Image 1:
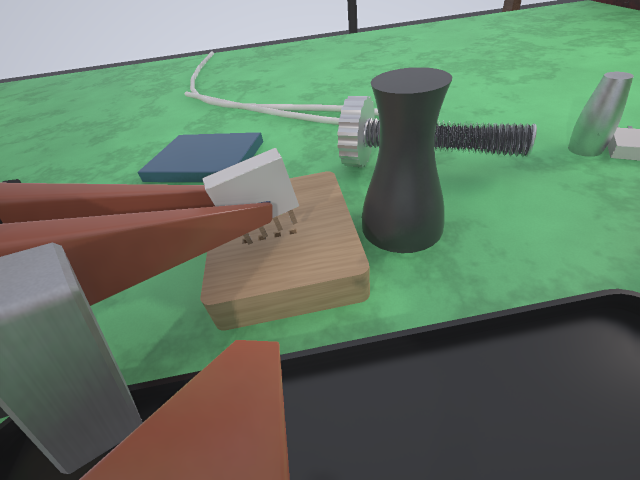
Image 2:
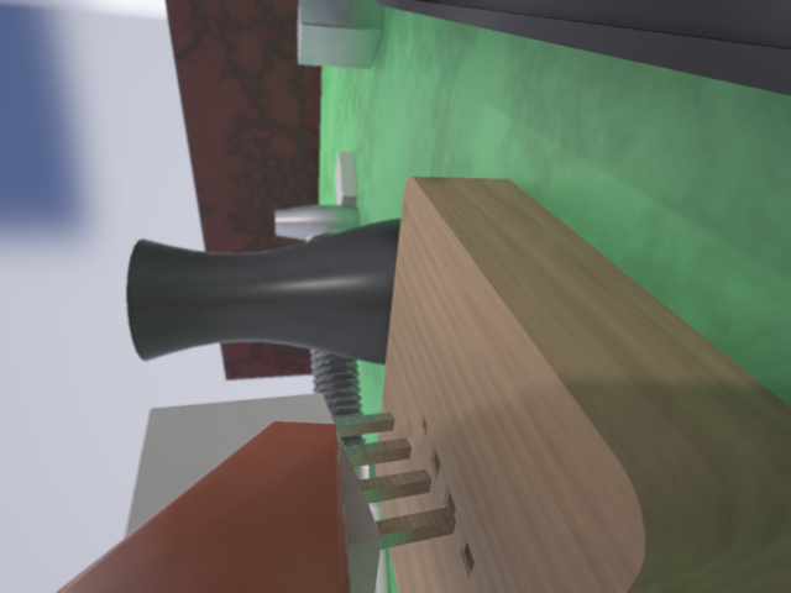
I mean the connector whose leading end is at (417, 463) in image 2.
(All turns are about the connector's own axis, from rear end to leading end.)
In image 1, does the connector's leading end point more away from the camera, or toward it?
away
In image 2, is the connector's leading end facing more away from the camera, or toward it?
away
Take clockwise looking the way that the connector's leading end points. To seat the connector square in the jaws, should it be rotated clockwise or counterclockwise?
counterclockwise
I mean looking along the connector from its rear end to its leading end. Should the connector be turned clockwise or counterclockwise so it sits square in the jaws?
counterclockwise
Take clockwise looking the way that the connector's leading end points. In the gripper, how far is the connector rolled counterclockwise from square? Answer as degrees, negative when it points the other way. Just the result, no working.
-9.4
